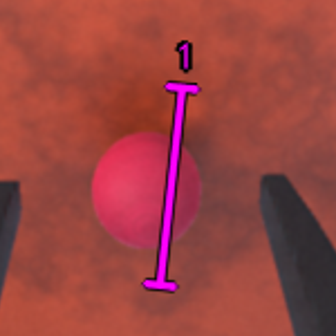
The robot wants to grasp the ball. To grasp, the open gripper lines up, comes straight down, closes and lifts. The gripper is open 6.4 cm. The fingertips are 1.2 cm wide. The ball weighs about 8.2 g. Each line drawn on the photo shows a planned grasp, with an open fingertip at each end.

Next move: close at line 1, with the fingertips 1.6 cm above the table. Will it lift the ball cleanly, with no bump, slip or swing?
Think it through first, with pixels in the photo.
Open fingertips: (160, 285) and (182, 87)
Way in: clear.
The fingers overlap it by 1.4 cm from their tips.
Width at the pads: 2.8 cm
Once gripped, the pads press on it about 15° from head-on.
Weight: about 8.2 g
Center of mass: (146, 188), 0.6 cm horizontally from the middle of where it's gripped
The pads can hold that.
Answer: Yes
